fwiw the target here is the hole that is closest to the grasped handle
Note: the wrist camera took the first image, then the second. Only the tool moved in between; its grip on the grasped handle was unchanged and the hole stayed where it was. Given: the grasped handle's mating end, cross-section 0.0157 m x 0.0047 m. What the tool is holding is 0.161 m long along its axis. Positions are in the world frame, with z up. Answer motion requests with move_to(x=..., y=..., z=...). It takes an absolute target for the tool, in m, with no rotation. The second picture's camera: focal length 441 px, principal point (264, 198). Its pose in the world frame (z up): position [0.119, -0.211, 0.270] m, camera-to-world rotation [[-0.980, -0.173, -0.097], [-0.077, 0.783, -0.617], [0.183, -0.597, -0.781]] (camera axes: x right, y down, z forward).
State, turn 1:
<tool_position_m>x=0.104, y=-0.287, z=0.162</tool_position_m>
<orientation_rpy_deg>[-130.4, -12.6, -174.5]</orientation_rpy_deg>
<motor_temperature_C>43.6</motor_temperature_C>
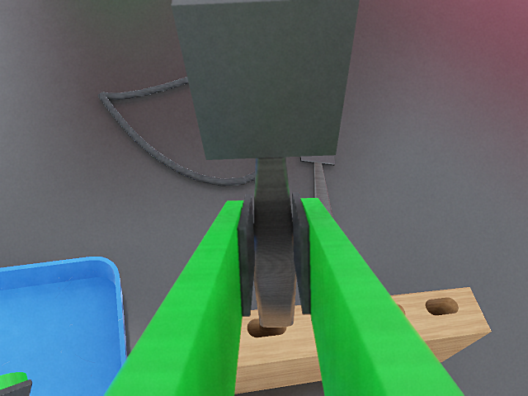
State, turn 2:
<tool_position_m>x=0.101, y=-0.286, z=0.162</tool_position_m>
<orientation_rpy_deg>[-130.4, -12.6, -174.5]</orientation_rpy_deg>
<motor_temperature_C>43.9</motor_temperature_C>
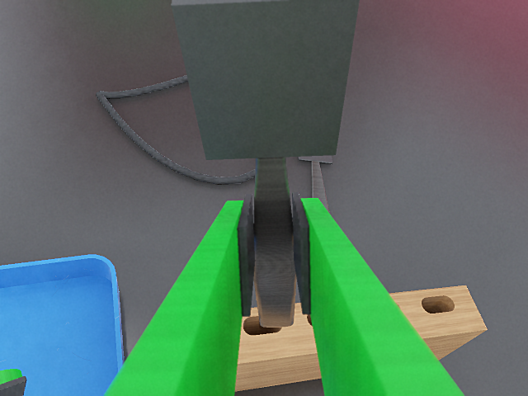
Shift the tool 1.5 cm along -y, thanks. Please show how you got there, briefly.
Now at x=0.101, y=-0.286, z=0.162
Move by x=0.000, y=-0.015, z=0.000
x: 0.101 + 0.000 = 0.101
y: -0.286 - 0.015 = -0.301
z: 0.162 + 0.000 = 0.162
So: move_to(x=0.101, y=-0.301, z=0.162)
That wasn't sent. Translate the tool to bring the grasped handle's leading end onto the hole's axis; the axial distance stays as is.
move_to(x=0.104, y=-0.294, z=0.162)
